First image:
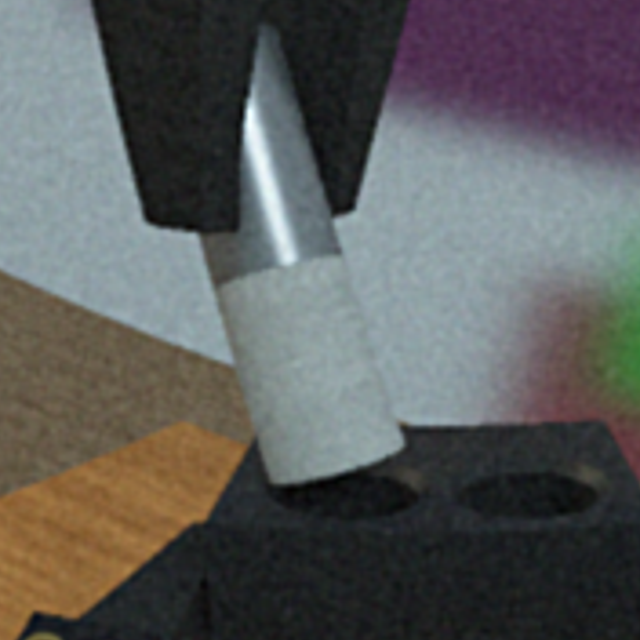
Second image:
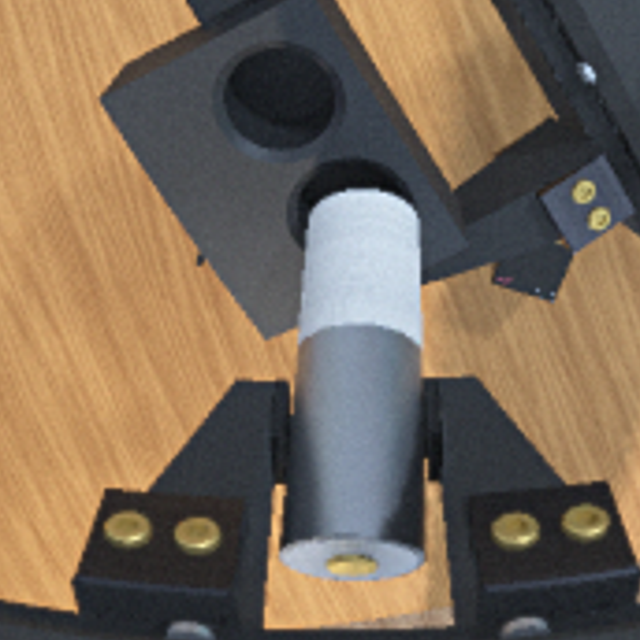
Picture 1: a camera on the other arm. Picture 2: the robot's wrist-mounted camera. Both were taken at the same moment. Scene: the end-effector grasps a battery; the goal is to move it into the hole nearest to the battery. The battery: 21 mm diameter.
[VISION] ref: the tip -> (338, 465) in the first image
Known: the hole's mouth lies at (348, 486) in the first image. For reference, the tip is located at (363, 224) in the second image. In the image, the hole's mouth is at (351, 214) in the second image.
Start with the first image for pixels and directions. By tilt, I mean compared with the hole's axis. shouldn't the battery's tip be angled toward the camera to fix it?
no

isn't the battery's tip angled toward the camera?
yes

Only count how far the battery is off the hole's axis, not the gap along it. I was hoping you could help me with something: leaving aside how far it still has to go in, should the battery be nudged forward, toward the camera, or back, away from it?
back

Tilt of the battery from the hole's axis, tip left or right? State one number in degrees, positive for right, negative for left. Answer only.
17
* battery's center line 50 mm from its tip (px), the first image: (246, 161)
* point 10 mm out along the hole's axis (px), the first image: (347, 427)
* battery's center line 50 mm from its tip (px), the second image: (356, 450)
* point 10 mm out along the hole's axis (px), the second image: (351, 238)
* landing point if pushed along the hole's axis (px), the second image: (363, 214)
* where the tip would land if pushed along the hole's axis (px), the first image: (339, 491)

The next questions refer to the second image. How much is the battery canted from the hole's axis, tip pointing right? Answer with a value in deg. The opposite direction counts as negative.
2

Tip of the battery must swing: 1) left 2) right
1

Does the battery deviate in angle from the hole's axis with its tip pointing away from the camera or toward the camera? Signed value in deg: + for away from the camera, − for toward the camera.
-22
